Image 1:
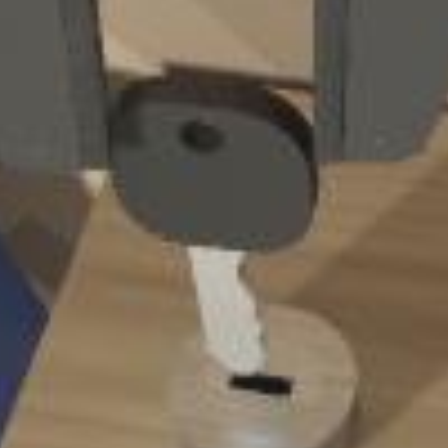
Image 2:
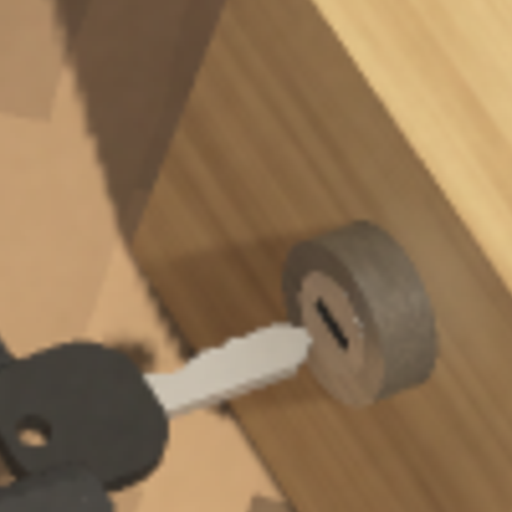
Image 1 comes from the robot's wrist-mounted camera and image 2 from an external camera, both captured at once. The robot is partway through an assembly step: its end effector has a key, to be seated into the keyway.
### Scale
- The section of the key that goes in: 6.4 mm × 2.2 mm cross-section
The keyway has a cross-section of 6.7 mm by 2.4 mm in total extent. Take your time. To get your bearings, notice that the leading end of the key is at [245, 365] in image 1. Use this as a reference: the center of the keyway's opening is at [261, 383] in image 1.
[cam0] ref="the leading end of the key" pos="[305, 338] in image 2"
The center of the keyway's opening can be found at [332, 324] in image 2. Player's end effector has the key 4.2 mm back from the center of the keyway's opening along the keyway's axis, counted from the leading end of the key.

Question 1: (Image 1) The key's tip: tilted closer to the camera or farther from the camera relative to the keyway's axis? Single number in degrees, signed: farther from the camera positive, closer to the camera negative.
1
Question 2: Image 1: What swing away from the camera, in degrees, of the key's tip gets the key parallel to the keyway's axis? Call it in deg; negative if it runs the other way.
-1
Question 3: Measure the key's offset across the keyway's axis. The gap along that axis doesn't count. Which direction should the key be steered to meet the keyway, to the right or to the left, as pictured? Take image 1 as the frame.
It should be steered to the right.
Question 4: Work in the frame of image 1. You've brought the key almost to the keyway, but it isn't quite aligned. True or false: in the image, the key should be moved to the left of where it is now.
False
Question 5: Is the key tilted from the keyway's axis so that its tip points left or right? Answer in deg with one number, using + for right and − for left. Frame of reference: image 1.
-1
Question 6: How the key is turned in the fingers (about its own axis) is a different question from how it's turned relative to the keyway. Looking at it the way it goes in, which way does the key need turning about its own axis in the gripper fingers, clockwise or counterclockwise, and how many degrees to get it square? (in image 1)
13° counterclockwise
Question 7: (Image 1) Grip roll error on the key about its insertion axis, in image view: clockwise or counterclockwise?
clockwise
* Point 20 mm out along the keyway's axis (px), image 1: [237, 257]
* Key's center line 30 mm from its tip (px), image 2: [68, 424]
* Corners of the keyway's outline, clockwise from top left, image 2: [319, 295], [350, 342], [344, 353], [314, 306]
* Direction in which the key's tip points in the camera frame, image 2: [0.93, -0.33, 0.19]
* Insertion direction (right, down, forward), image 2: [0.92, -0.34, 0.20]
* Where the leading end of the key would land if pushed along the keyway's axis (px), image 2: [338, 326]
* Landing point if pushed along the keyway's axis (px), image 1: [250, 389]
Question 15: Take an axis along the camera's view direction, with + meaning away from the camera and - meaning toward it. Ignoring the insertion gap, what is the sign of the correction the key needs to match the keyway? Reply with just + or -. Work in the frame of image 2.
+
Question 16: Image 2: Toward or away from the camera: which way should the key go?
Away from the camera
